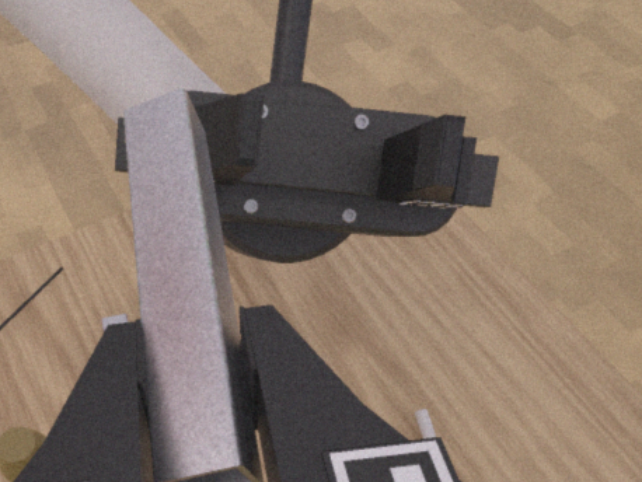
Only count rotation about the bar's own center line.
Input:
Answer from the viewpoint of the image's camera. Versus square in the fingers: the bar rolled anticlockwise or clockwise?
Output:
Anticlockwise
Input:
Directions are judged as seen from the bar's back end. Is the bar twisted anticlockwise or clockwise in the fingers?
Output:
Anticlockwise
